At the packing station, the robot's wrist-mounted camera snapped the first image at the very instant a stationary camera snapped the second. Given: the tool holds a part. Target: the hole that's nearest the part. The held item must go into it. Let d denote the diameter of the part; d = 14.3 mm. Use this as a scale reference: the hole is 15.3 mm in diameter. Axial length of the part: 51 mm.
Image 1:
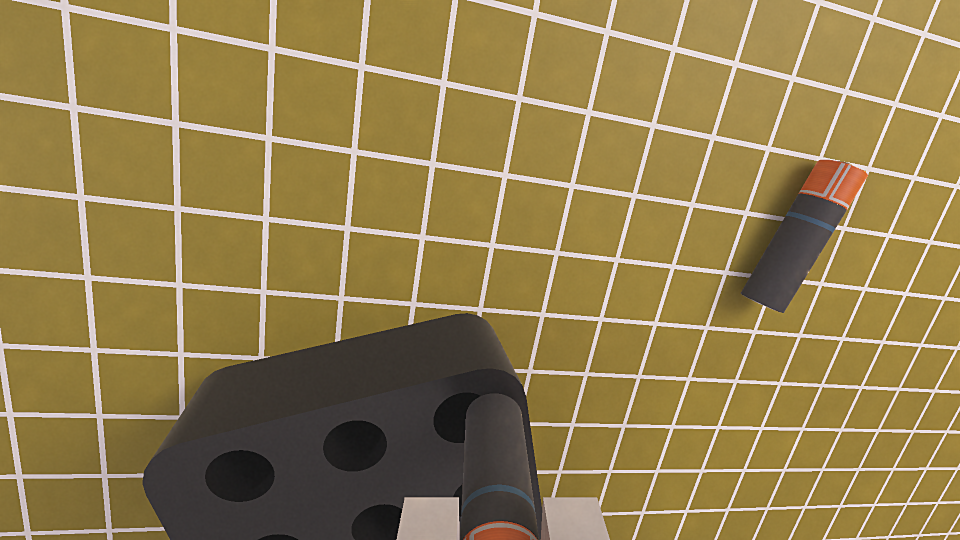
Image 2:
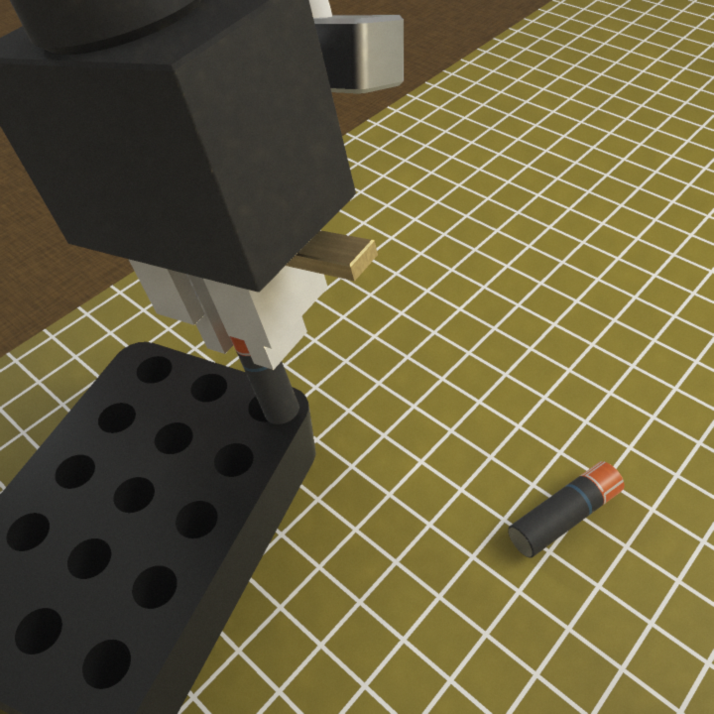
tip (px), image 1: (493, 416)
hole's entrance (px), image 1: (463, 418)
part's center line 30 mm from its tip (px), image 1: (498, 514)
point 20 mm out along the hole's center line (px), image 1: (478, 475)
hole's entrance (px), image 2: (266, 406)
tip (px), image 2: (282, 411)
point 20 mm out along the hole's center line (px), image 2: (259, 375)
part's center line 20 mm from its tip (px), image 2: (267, 376)
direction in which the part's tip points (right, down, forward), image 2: [0.22, 0.72, 0.66]
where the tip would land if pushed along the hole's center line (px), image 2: (282, 413)
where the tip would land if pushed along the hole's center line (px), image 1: (492, 412)
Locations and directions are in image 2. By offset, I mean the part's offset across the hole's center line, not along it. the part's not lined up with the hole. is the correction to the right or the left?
to the left
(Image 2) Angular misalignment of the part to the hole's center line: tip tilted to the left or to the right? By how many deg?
right, 8°
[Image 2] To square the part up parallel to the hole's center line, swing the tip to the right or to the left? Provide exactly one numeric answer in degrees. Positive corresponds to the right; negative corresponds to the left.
-8
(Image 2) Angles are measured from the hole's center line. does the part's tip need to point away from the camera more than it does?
yes
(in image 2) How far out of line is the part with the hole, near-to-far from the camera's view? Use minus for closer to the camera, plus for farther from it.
-5.2 mm
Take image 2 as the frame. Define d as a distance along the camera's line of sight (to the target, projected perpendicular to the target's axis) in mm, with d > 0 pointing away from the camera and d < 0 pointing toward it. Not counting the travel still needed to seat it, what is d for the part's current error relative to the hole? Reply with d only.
-5.2
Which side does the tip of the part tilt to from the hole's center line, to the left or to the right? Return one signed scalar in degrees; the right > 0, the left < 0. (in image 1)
11
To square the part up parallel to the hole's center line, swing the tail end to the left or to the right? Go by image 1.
right
